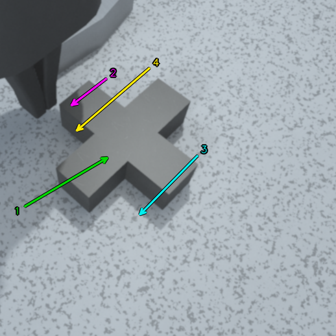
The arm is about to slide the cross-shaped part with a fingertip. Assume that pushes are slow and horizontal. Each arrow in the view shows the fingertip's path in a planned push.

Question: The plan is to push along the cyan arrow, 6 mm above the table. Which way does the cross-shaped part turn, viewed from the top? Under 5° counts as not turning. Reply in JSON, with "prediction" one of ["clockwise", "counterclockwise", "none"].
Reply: {"prediction": "clockwise"}
